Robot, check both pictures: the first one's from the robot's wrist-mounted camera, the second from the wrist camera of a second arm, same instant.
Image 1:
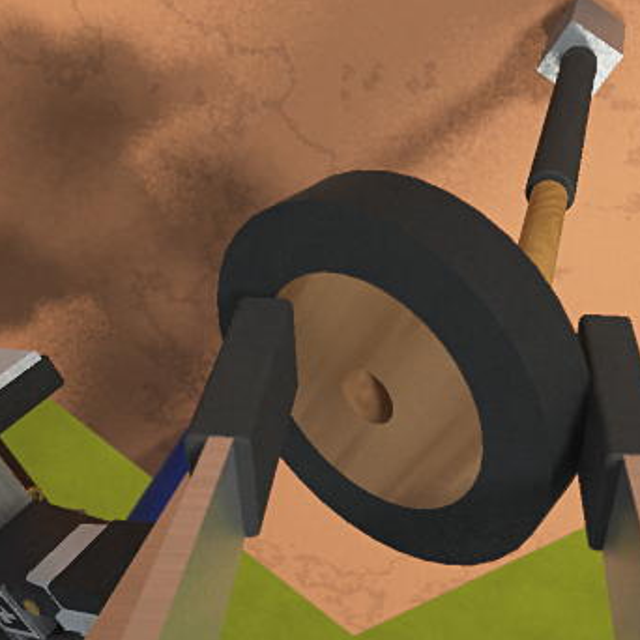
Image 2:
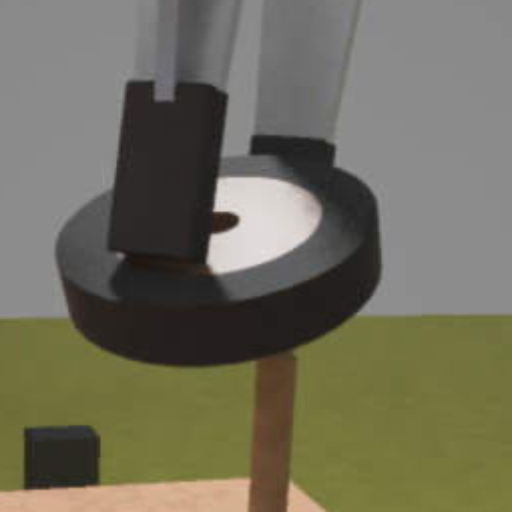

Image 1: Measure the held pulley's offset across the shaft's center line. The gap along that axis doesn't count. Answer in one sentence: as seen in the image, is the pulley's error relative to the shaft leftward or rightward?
Its error is leftward.
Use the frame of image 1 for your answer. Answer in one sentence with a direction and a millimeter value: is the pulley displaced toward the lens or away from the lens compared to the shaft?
It is displaced 2.6 mm toward the lens.
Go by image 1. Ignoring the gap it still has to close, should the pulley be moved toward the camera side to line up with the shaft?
No
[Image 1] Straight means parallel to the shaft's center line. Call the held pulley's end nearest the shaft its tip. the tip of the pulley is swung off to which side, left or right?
right
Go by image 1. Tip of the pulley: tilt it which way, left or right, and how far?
23° to the left
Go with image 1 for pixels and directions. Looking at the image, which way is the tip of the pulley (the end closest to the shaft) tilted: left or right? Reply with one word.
right
